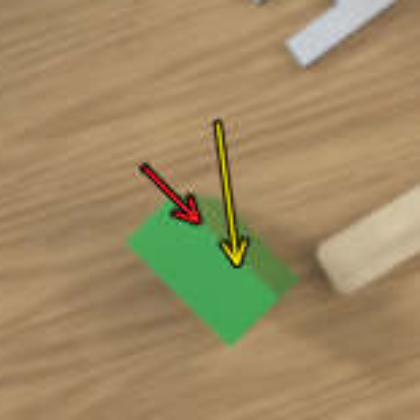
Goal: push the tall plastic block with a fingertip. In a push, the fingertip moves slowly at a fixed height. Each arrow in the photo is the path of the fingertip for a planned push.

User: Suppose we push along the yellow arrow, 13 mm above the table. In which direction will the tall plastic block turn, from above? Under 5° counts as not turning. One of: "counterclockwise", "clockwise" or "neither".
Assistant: counterclockwise
